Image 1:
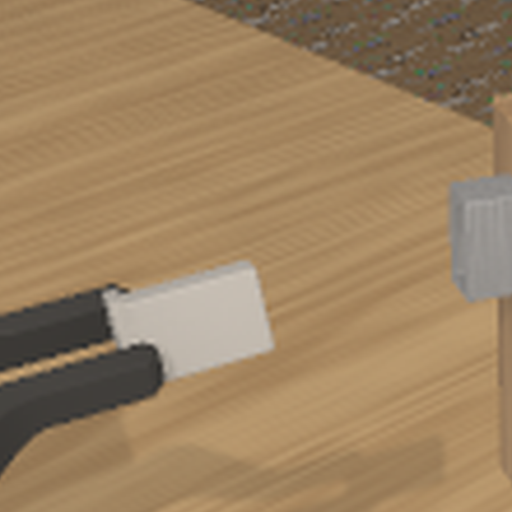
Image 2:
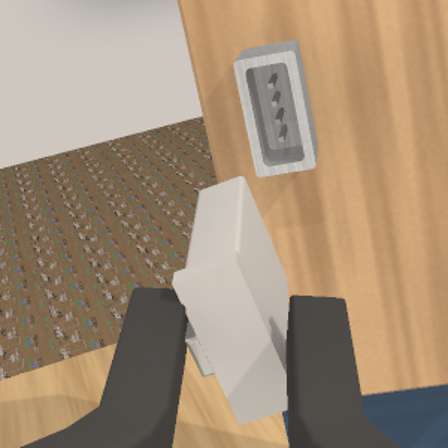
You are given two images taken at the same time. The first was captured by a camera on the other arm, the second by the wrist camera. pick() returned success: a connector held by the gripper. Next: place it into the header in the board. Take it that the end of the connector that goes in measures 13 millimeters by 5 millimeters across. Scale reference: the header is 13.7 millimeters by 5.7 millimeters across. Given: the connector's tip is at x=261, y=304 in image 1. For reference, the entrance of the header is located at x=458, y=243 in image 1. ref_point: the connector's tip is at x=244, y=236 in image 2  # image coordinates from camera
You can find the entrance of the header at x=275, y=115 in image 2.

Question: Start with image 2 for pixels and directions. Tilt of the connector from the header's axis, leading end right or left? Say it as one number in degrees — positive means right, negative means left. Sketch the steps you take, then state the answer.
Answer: Leading end at x=244, y=236
20 mm back along its center line: x=238, y=338
If it were straight, that would be at x=217, y=323
The difference has a component of 24.7 px right
At about 12.09 px/mm, that's 24.7 / 12.09 = 2.0 mm
Its tail end leans asin(2.0 / 20) = 6° that way, so its leading end points left
=> -6

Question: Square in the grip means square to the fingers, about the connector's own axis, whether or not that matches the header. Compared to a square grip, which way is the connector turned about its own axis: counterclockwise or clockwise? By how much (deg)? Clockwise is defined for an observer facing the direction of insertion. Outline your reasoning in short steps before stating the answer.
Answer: Across its leading end, its midline runs from x=221, y=244 to x=266, y=228
Square in the fingers, that would run from x=220, y=235 to x=268, y=237
So it's rolled about 25° counterclockwise
=> Counterclockwise, 25°

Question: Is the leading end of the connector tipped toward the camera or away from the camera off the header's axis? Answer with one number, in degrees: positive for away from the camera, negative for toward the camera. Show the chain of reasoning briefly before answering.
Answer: Leading end at x=244, y=236
20 mm back along its center line: x=238, y=338
If it were straight, that would be at x=217, y=323
The difference has a component of 8.5 px away from the camera
At about 10.85 px/mm, that's 8.5 / 10.85 = 0.8 mm
Its tail end leans asin(0.8 / 20) = 2° that way, so its leading end points toward the camera
=> -2

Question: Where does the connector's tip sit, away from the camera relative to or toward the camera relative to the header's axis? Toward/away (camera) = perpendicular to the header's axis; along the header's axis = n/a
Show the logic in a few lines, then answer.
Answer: Image 2: leading end at x=244, y=236, header at x=275, y=115
Image 1: leading end at x=261, y=304, header at x=458, y=243
Let g be the gap along the axis, d the offset away from image 2's camera, and s the offset to the right in image 2
s ≈ 0.8 mm
In image 2 it looks 12.9 mm out along the axis: 0.24 g + 0.97 d - 0.01 s = 12.9
In image 1 it looks 29.7 mm out along the axis: 0.96 g + 0.22 d - 0.15 s = 29.7
Solving: g = 29.7 mm, d = 6.0 mm
=> Away

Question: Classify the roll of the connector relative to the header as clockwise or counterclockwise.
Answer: Counterclockwise

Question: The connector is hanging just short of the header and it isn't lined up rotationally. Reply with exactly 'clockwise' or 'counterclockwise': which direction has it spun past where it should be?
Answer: counterclockwise
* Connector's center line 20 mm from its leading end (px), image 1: x=127, y=343
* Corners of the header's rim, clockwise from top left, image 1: x=450, y=193, x=463, y=208, x=465, y=292, x=454, y=275
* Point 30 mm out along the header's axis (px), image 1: x=258, y=276
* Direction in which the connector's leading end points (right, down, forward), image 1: [0.90, -0.30, 0.33]
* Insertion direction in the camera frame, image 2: [0.07, -0.30, 0.95]
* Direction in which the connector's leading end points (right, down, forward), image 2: [-0.02, -0.36, 0.93]
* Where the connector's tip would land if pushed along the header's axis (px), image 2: x=268, y=157
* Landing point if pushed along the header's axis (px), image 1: x=455, y=270

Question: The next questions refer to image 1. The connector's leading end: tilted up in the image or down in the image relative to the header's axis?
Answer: Up

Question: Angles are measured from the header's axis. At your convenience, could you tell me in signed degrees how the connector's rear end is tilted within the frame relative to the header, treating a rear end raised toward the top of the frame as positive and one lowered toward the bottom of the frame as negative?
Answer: -6°
